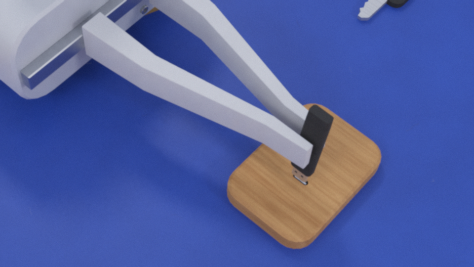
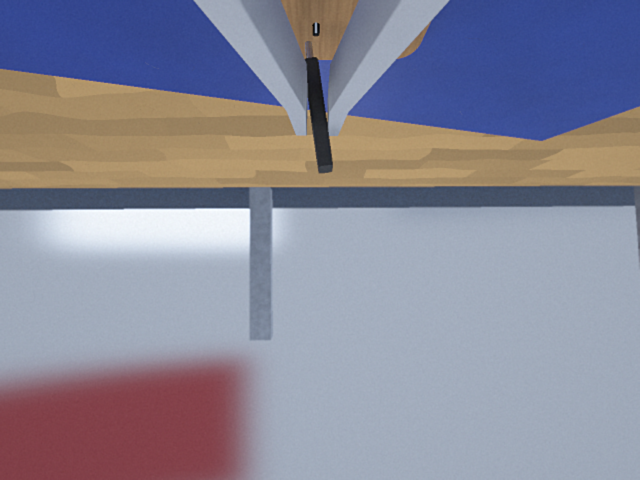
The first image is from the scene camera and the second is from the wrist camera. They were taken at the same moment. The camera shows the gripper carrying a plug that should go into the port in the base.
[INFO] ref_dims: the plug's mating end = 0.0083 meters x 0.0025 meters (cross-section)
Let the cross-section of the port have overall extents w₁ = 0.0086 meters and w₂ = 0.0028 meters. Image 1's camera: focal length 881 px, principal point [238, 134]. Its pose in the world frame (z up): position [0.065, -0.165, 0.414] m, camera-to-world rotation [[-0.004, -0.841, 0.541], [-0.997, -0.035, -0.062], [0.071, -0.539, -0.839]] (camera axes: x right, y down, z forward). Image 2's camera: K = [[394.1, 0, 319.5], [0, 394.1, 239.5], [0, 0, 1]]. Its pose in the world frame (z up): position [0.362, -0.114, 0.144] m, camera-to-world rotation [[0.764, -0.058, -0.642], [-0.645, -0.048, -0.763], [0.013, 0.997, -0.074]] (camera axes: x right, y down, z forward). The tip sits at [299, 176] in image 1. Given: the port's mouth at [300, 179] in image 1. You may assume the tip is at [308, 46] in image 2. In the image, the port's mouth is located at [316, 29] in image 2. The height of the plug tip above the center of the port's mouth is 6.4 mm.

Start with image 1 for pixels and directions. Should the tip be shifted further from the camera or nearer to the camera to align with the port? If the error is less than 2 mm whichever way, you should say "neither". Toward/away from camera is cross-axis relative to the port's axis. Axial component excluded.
further
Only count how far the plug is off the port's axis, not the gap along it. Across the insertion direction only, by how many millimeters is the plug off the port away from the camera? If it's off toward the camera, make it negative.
-2.8 mm
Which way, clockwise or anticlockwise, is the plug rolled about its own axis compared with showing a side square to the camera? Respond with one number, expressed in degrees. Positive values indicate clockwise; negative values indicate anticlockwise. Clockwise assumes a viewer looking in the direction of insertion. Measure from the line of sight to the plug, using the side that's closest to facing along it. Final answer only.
22
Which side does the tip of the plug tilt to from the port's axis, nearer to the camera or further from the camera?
nearer
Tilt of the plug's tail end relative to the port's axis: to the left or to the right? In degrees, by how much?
right, 3°
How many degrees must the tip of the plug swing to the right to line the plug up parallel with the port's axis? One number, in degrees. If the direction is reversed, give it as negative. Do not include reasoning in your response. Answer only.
3
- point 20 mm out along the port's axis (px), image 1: [306, 157]
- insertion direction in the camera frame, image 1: [-0.07, 0.54, 0.84]
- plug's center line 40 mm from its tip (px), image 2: [323, 152]
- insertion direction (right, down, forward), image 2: [-0.01, -1.00, 0.07]
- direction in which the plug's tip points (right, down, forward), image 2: [-0.14, -0.99, 0.07]
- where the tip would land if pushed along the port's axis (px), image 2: [308, 30]
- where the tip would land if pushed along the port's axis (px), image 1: [297, 183]
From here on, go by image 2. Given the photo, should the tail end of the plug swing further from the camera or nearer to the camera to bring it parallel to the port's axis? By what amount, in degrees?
0°
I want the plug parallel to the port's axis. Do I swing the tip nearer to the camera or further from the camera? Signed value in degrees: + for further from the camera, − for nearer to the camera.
0
